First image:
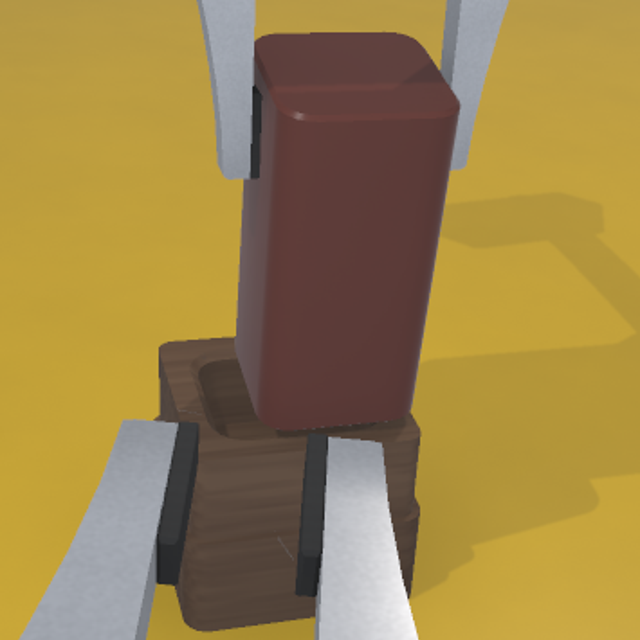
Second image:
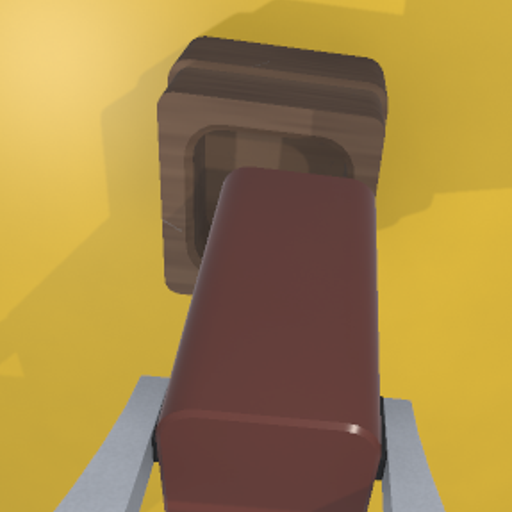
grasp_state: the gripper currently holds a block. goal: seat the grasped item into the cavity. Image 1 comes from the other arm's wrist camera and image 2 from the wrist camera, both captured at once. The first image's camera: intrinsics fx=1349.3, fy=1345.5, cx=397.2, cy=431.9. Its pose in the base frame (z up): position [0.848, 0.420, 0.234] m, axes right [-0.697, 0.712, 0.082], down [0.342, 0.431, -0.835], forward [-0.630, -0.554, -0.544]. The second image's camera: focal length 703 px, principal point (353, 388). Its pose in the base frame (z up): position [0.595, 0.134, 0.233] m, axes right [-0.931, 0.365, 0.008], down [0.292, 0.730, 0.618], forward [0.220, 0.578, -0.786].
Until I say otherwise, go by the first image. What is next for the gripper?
Tilt the block's back end 7° further from the camera, pivoting on its leading end. Move the block 9.3 mm to the left and 1.7 mm further from the camera. Then slide it straight in.
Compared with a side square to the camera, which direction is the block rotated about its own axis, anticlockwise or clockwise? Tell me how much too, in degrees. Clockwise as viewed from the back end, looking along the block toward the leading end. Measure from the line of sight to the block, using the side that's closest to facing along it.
Anticlockwise, 18°
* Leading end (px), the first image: (322, 377)
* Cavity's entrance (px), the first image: (285, 388)
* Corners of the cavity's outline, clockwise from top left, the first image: (192, 355), (341, 343), (383, 423), (222, 439)
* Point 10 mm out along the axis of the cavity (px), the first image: (286, 354)
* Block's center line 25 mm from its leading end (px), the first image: (330, 297)
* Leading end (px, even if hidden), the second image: (296, 237)
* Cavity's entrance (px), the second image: (267, 212)
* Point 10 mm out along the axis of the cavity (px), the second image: (264, 228)
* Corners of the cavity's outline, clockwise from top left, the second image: (191, 128), (350, 148), (333, 285), (193, 270)
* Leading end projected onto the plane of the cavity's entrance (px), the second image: (297, 229)
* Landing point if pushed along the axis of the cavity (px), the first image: (321, 393)
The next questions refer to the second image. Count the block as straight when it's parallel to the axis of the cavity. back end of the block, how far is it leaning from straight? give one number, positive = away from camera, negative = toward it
+8°
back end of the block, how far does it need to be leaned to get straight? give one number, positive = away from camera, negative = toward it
-8°
